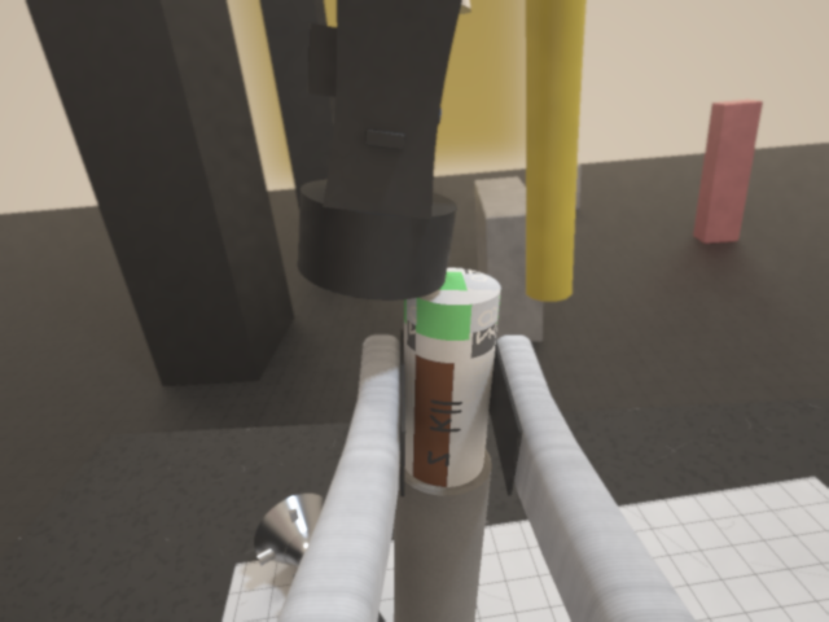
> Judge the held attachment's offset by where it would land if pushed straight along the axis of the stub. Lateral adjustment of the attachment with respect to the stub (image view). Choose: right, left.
Right
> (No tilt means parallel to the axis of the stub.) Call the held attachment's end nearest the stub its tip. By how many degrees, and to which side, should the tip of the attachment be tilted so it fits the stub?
6° to the right
